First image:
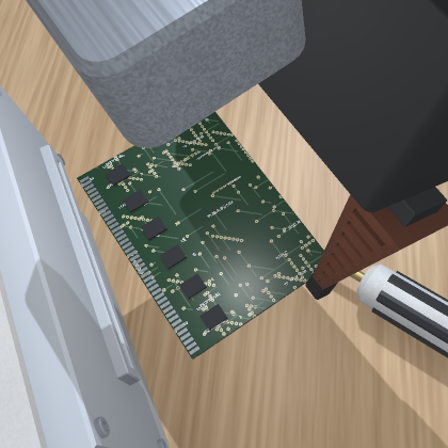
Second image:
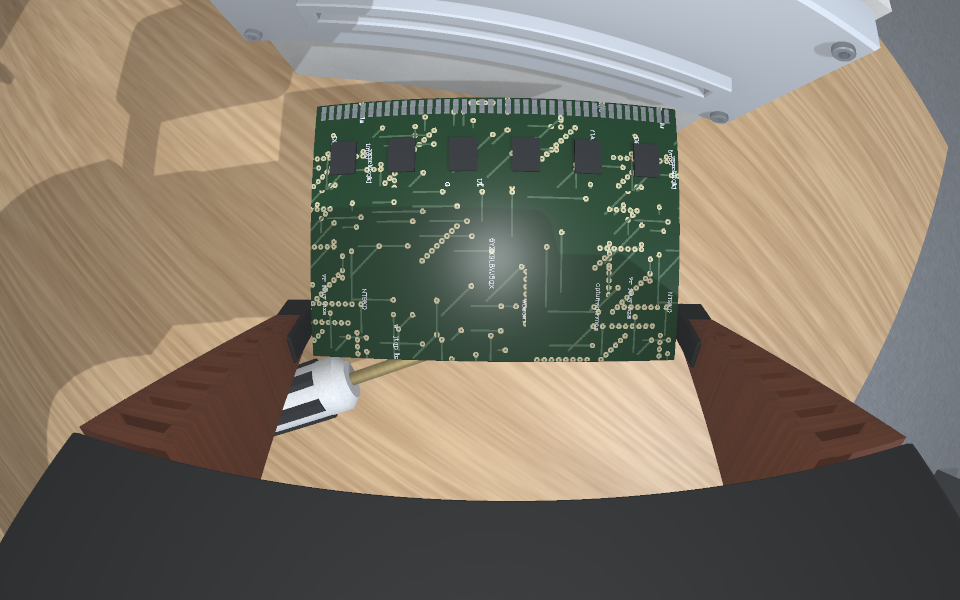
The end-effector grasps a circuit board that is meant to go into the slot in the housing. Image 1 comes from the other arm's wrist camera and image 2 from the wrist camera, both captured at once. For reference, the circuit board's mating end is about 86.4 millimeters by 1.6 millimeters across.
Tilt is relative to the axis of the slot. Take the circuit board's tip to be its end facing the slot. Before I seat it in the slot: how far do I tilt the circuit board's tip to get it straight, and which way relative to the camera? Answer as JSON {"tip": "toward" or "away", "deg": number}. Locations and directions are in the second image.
{"tip": "away", "deg": 2}

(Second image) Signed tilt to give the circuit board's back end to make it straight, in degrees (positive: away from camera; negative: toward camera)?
-2°

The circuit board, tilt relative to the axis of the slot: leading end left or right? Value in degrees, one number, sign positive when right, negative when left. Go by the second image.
-9

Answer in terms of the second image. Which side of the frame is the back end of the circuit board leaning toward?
Right

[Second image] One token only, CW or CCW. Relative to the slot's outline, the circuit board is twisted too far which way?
CCW

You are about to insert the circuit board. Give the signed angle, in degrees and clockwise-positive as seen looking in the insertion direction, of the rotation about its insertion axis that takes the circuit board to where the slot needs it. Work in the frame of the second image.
+5°

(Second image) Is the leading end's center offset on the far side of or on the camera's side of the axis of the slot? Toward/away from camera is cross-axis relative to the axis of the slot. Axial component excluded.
far side

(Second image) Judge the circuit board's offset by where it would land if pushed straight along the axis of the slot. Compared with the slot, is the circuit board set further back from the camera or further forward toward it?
Further back

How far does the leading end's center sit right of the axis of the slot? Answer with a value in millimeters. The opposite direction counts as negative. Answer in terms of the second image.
-3

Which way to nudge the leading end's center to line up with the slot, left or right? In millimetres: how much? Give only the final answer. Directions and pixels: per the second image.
right, 3 mm

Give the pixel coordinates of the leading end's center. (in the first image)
[131, 263]

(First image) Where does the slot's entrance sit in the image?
[91, 253]

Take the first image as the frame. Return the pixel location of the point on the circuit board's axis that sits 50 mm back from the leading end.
[245, 193]

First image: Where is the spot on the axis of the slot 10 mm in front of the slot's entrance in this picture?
[118, 240]

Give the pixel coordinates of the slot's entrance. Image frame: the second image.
[518, 40]

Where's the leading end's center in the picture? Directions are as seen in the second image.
[496, 98]

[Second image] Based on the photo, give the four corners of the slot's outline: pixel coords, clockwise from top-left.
[317, 14], [708, 91], [701, 95], [320, 21]

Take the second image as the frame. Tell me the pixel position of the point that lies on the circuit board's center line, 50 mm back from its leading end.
[494, 315]

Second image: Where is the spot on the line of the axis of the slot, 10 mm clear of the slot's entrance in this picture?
[511, 81]

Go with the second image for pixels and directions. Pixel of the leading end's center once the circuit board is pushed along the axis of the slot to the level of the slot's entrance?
[502, 66]

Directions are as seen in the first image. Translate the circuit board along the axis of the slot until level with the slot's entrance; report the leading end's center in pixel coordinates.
[109, 273]

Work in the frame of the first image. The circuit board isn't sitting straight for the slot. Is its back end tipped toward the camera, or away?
Away

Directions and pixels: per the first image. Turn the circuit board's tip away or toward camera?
away
